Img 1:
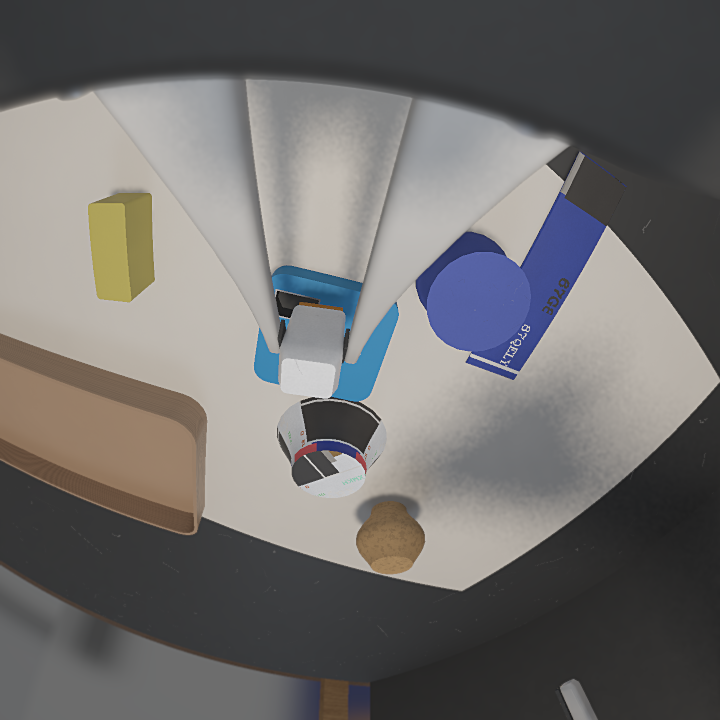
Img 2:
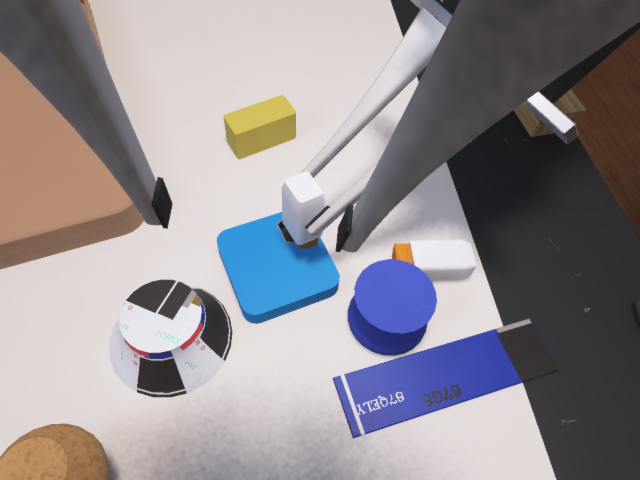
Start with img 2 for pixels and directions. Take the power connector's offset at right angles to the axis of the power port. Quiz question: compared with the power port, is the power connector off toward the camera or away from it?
Toward it
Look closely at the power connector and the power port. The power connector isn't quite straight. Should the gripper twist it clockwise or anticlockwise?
clockwise
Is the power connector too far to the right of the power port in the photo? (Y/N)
Y
